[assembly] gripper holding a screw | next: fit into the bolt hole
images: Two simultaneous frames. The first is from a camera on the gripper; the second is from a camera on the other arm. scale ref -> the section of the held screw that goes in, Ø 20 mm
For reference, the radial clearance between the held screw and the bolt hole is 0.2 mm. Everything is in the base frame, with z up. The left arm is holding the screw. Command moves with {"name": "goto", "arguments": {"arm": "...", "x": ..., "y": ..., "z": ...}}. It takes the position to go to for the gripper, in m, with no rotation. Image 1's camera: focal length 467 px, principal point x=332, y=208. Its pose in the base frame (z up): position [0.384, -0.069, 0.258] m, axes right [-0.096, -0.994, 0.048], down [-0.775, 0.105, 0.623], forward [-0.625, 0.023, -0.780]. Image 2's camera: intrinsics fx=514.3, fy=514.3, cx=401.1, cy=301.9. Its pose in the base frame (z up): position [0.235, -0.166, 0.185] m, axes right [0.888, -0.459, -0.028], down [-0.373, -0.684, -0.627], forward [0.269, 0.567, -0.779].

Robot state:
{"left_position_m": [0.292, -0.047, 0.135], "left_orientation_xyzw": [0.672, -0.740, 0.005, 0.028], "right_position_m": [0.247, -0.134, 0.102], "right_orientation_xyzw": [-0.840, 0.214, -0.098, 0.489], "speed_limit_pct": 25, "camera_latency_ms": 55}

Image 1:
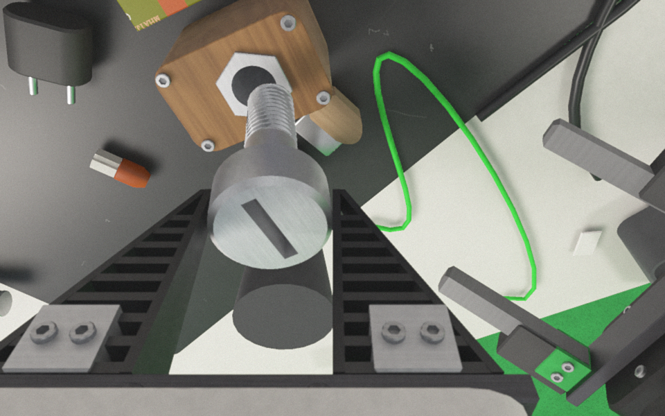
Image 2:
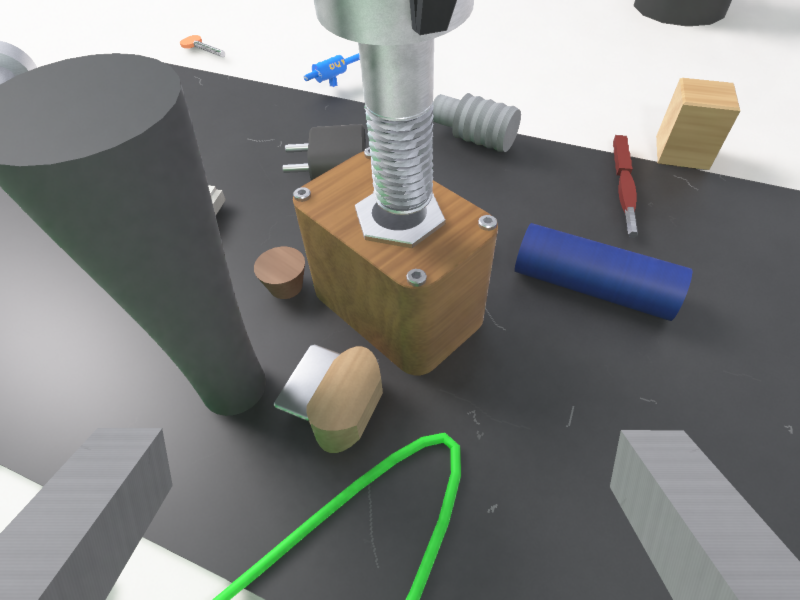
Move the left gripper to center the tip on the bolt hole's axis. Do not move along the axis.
{"name": "goto", "arguments": {"arm": "left", "x": 0.294, "y": -0.039, "z": 0.135}}
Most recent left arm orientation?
[0.672, -0.740, 0.005, 0.028]
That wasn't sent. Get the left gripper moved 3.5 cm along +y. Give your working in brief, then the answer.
Now at [0.292, -0.047, 0.135]
Move by [0.000, 0.035, 0.000]
x: 0.292 + 0.000 = 0.292
y: -0.047 + 0.035 = -0.012
z: 0.135 + 0.000 = 0.135
Answer: {"name": "goto", "arguments": {"arm": "left", "x": 0.292, "y": -0.012, "z": 0.135}}
